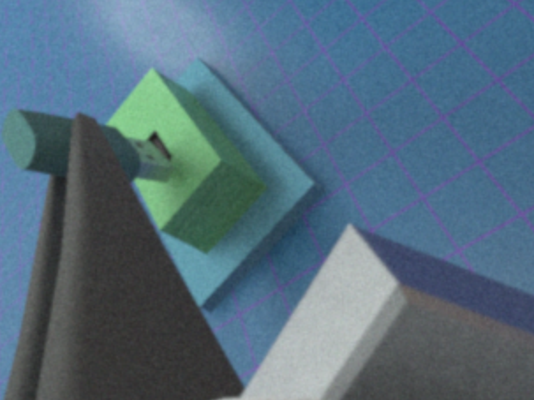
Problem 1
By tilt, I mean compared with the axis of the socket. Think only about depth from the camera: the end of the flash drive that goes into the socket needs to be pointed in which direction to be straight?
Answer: Toward the camera

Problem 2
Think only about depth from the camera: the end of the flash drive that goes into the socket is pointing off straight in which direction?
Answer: Away from the camera

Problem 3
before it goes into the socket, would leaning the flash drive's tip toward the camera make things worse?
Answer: no

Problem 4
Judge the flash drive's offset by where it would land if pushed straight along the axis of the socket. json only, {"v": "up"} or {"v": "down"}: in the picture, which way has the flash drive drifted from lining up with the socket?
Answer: {"v": "down"}

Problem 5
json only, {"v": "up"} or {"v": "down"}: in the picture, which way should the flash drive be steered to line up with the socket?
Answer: {"v": "up"}

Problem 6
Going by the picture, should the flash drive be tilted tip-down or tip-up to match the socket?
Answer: tip-down

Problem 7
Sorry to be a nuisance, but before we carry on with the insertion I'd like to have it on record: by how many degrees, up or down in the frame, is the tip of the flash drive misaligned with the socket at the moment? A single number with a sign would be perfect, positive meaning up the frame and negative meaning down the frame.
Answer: +15°

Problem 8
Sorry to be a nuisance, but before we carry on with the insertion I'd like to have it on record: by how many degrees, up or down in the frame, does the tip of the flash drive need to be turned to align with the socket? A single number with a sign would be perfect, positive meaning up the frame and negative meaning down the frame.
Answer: -15°

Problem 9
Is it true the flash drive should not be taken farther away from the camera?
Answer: No
